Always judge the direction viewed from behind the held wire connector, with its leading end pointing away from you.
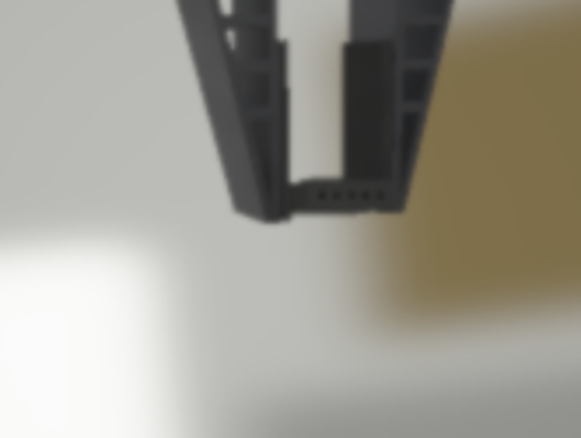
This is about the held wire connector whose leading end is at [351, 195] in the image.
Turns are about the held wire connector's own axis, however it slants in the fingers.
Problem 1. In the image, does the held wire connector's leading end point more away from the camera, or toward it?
toward
